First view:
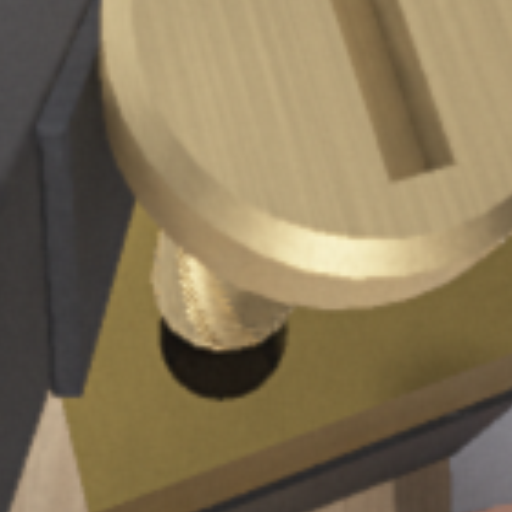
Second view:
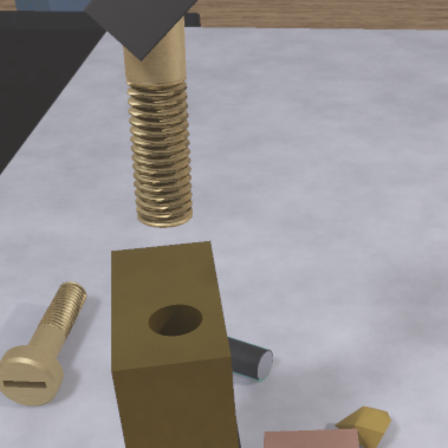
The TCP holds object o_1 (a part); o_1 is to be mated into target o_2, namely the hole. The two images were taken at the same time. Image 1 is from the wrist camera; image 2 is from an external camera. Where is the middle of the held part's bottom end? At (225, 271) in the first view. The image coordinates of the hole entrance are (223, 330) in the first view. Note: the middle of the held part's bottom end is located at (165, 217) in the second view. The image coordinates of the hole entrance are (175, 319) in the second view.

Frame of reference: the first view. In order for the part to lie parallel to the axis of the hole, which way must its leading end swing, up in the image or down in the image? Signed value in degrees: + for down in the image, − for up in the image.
+1.4
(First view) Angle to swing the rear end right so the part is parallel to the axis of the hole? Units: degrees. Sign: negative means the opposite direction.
-5.5
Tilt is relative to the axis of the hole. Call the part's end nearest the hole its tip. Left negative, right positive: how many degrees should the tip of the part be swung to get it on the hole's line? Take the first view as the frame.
5.5°
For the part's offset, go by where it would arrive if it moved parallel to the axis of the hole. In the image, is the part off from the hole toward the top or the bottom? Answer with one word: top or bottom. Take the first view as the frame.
bottom
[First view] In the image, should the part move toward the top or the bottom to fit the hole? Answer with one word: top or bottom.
top
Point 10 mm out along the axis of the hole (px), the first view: (224, 317)
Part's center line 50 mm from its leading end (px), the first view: (277, 172)
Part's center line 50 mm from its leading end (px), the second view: (156, 75)
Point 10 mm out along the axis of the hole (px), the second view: (172, 298)
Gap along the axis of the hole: 45 mm
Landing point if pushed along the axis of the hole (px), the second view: (177, 320)
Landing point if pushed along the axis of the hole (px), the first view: (223, 337)
